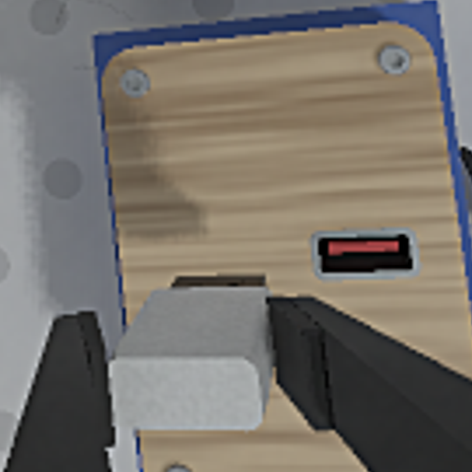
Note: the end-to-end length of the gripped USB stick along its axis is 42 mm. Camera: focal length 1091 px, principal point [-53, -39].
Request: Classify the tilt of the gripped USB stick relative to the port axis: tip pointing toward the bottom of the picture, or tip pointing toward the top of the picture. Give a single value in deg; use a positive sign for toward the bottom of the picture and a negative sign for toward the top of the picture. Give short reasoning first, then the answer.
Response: Tip at [221, 291]
30 mm back along its center line: [196, 357]
If it were straight, that would be at [203, 351]
The difference has a component of 7.5 px toward the bottom of the picture
At about 9.34 px/mm, that's 7.5 / 9.34 = 0.8 mm
Its tail end leans asin(0.8 / 30) = 2° that way, so its tip points toward the top of the picture
So: -2
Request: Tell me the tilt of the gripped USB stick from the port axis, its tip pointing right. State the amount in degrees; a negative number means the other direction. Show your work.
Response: Tip at [221, 291]
30 mm back along its center line: [196, 357]
If it were straight, that would be at [203, 351]
The difference has a component of 8.1 px left
At about 9.36 px/mm, that's 8.1 / 9.36 = 0.9 mm
Its tail end leans asin(0.9 / 30) = 2° that way, so its tip points right
So: 2
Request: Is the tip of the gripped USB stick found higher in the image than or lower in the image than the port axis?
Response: lower
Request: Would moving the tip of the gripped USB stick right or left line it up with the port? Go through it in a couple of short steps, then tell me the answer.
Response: Tip at [221, 291], port at [364, 254]
Gap along the axis ≈ 16.6 mm
Pushed straight in, it lands at [228, 267]
Its miss has a component of 136.3 px left
Scale that way ≈ 7.12 px/mm
Offset = 136.3 / 7.12 = 19.1 mm
So: right
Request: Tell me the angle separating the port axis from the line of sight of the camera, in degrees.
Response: 11
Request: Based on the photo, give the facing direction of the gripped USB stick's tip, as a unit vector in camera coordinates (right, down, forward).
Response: [0.33, 0.04, 0.94]
